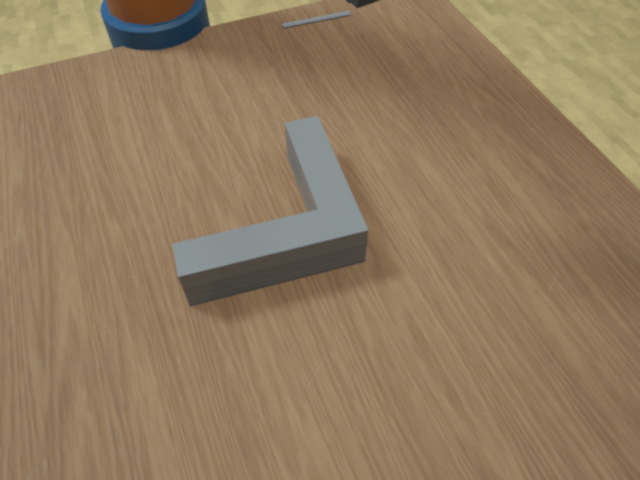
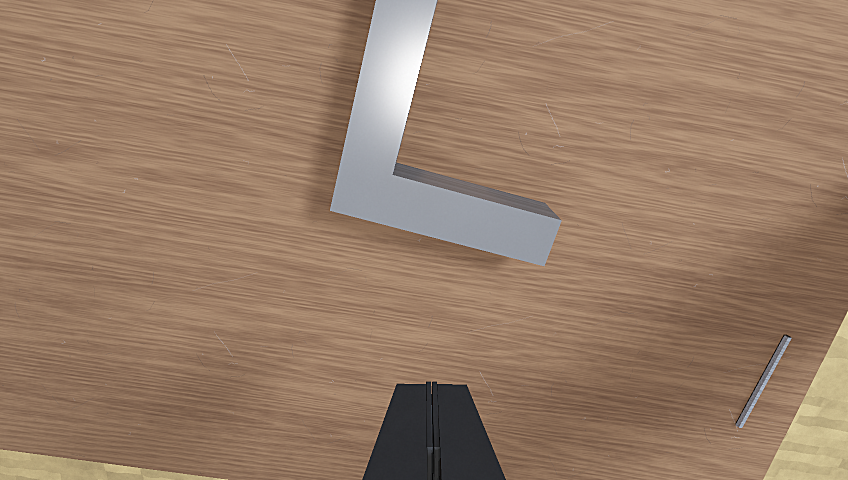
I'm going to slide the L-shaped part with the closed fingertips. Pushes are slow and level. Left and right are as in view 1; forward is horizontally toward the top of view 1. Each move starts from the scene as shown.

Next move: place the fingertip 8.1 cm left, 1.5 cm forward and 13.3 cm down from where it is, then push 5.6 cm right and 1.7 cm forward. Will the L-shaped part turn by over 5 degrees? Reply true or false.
true

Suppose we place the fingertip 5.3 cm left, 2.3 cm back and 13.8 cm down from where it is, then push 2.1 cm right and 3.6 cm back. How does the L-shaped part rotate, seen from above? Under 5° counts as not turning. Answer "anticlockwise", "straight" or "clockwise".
anticlockwise

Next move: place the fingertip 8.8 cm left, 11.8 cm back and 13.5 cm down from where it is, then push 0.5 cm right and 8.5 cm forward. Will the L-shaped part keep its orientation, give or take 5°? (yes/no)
no
